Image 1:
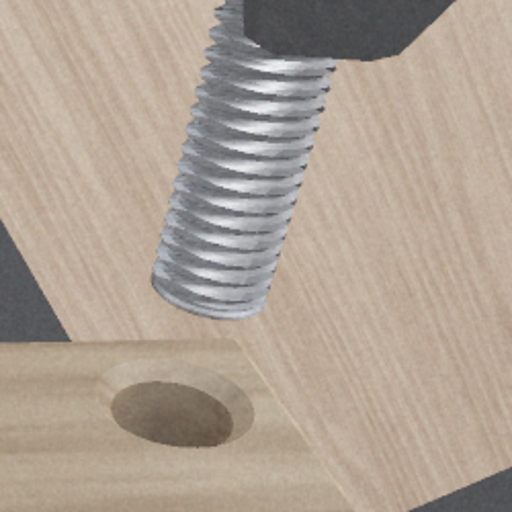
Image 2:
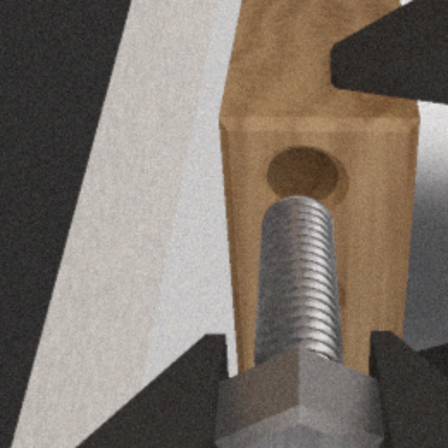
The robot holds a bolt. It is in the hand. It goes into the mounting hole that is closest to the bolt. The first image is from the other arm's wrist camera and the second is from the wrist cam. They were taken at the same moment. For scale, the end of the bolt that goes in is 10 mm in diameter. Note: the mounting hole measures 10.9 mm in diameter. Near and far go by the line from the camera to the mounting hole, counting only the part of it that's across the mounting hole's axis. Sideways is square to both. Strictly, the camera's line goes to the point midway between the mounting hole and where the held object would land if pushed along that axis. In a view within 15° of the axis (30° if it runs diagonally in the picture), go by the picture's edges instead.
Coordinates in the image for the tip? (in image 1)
(205, 292)
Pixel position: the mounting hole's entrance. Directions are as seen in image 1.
(173, 400)
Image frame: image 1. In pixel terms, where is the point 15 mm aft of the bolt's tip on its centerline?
(249, 131)
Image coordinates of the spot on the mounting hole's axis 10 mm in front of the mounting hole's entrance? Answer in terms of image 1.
(186, 304)
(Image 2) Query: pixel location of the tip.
(297, 223)
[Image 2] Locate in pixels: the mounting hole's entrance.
(302, 182)
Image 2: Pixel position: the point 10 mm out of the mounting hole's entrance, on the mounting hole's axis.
(300, 228)
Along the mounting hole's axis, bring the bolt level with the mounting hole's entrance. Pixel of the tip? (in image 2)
(299, 173)
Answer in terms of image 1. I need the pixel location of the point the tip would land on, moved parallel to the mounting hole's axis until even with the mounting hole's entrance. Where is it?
(190, 397)
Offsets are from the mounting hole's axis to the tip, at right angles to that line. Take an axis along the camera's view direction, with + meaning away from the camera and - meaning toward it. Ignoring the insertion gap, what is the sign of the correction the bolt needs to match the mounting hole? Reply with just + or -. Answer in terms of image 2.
+
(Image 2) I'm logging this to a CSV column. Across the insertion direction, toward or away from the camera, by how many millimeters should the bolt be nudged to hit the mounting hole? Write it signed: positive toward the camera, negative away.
-1.7
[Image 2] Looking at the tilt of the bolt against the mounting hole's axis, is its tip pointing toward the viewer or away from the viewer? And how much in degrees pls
Away, 5°
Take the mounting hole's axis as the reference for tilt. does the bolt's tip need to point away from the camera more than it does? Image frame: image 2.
no
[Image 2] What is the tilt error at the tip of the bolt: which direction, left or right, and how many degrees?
Left, 2°
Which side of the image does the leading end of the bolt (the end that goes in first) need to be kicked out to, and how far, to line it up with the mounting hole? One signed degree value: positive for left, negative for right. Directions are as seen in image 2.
-2°
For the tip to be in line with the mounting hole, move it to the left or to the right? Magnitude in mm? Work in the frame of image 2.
Right, 0.5 mm
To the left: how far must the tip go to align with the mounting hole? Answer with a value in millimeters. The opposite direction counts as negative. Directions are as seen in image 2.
-0.5
